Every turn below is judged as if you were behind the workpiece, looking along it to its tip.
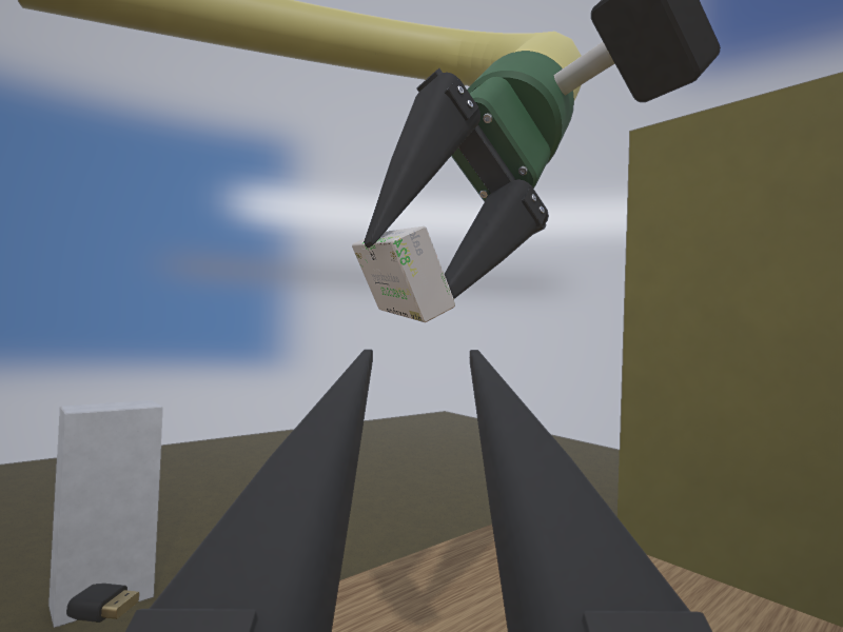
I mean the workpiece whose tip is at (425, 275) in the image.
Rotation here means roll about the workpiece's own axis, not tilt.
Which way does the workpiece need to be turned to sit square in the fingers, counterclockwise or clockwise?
Clockwise

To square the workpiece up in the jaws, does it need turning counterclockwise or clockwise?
Clockwise
